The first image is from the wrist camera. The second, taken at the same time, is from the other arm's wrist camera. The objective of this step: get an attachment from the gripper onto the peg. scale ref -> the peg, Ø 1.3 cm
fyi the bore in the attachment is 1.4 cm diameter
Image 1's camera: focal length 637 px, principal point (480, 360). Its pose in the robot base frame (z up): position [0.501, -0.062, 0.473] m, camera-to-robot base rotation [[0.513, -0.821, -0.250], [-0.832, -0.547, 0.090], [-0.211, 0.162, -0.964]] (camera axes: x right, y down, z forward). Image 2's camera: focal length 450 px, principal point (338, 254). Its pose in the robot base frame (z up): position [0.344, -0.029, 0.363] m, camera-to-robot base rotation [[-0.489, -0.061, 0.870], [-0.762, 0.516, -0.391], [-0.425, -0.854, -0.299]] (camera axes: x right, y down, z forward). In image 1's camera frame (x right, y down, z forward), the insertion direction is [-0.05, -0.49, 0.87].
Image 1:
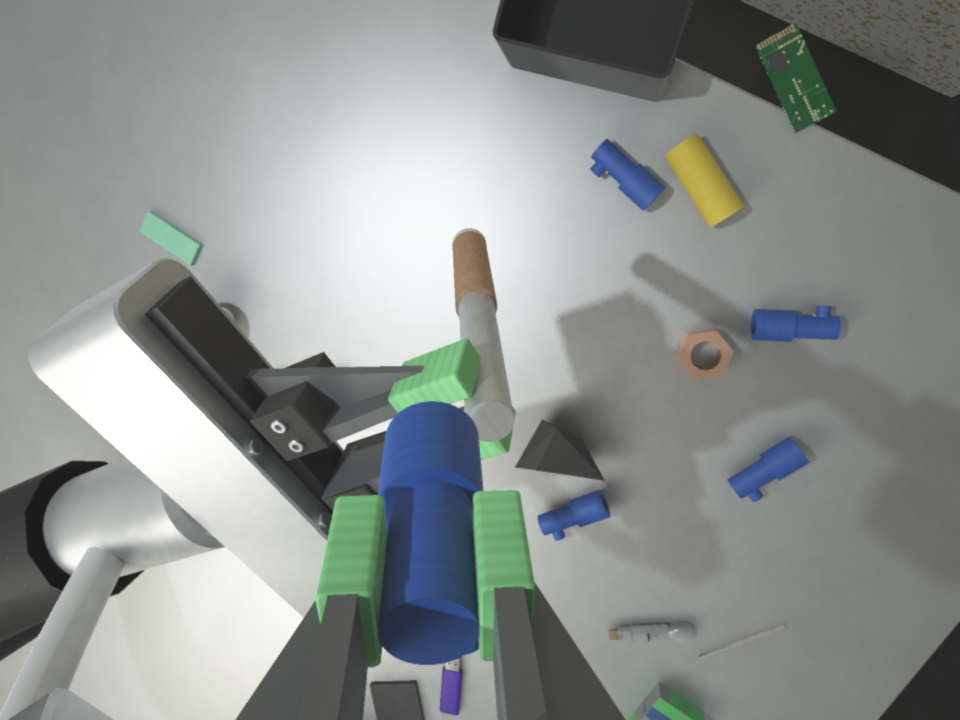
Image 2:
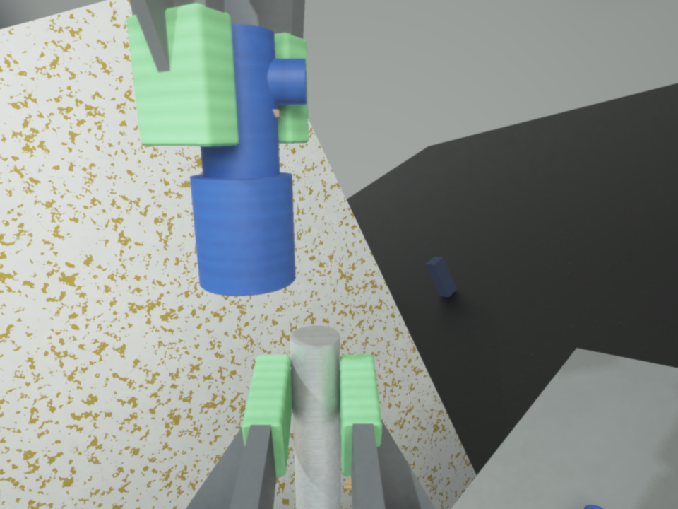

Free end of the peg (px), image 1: (489, 422)
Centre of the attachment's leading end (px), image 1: (432, 439)
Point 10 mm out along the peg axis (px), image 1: (492, 445)
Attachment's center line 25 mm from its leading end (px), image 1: (431, 515)
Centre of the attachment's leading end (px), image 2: (248, 280)
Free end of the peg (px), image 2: (314, 335)
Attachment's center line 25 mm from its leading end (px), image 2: (241, 169)
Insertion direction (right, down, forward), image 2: [0.01, 0.97, 0.26]
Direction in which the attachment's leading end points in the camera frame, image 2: [0.01, 0.97, 0.26]
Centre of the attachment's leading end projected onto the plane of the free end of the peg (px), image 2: (252, 352)
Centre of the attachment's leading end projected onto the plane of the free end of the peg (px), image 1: (433, 397)
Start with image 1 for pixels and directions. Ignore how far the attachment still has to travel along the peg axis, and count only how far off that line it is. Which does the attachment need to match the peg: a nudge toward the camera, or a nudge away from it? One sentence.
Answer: It needs a nudge away from the camera.
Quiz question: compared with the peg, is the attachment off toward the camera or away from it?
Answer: Toward it
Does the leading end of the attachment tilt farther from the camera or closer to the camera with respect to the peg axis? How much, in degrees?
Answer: 0°
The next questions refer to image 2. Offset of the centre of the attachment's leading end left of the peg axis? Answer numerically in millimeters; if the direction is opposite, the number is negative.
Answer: 15.4
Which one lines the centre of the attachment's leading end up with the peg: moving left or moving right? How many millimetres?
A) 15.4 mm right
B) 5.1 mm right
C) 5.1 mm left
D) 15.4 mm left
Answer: A
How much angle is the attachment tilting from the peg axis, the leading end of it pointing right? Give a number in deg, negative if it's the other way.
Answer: 0
